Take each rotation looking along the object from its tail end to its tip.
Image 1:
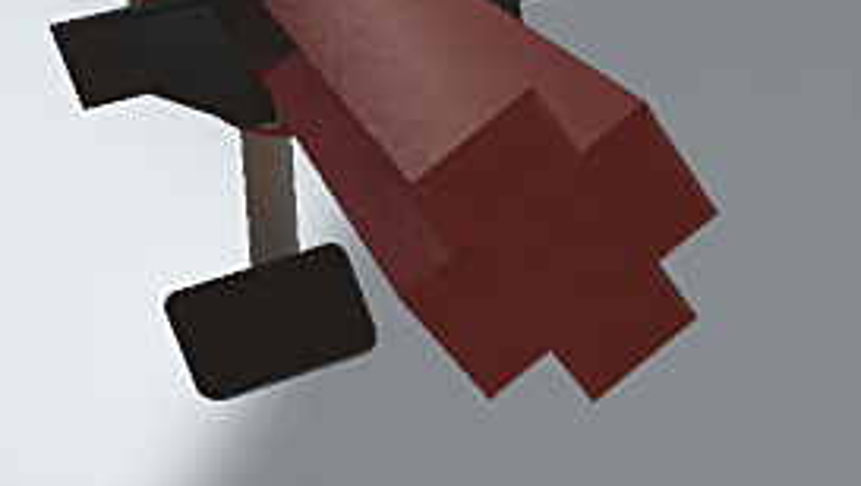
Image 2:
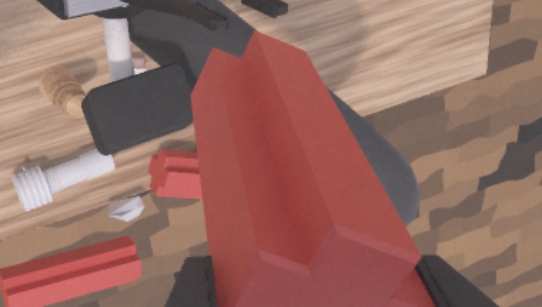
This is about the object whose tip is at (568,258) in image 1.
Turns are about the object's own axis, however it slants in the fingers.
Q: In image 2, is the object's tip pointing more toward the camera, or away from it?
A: away
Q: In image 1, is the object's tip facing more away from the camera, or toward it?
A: toward
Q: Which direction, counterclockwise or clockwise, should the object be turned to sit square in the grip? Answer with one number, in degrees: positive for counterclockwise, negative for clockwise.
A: 23.3
